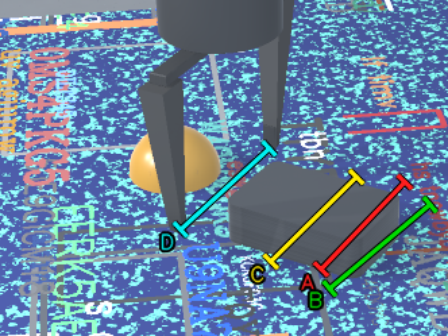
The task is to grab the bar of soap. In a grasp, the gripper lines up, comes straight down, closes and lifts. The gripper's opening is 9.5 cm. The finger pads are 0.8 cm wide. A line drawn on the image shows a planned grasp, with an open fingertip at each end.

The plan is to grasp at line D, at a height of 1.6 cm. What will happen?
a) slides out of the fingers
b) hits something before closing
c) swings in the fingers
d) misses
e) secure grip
d
